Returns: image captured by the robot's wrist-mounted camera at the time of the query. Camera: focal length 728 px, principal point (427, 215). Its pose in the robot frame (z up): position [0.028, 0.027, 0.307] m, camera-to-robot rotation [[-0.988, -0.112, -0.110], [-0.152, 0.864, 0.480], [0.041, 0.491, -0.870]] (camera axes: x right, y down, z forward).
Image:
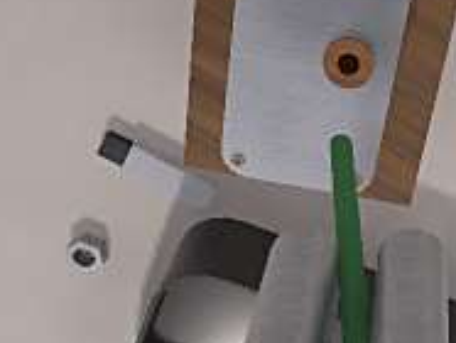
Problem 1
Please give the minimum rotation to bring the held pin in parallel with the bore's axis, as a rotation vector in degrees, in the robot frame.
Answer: [11, 7, 0]

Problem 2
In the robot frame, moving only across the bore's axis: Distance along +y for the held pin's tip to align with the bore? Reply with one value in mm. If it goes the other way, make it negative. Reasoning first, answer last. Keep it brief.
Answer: Move right ≈ -1.4 mm, along [-1.00, 0.05, 0.00]
Move to the far side ≈ -5.2 mm, along [0.05, 1.00, 0.00]
y: -1.4 × 0.05 + -5.2 × 1.0 = -5.3 mm
Answer: -5.3

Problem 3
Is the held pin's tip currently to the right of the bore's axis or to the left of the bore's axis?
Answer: Right

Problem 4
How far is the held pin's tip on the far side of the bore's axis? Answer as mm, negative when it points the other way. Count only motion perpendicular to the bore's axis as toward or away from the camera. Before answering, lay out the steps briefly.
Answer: Tip at (340, 143), bore at (348, 64)
Gap along the axis ≈ 45.8 mm
Pushed straight in, it lands at (350, 81)
Its miss has a component of 16.8 px to the far side
Scale that way ≈ 3.22 px/mm
Offset = 16.8 / 3.22 = 5.2 mm
Answer: 5.2

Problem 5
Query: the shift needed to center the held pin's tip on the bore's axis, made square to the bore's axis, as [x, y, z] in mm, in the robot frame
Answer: [1.1, -5.3, 0.0]

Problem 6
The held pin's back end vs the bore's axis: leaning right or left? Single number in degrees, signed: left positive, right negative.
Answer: -8

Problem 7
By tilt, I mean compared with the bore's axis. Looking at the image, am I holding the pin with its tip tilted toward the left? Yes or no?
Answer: Yes

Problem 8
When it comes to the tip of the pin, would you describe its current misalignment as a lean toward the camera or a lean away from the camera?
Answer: Toward

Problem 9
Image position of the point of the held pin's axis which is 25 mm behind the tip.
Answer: (346, 210)

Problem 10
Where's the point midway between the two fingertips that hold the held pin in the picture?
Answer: (359, 267)

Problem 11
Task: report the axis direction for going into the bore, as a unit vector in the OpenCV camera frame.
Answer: [-0.04, -0.49, 0.87]

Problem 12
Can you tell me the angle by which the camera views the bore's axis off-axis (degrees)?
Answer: 18

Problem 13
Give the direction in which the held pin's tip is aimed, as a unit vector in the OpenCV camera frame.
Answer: [-0.14, -0.66, 0.74]

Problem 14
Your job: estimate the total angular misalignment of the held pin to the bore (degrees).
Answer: 14
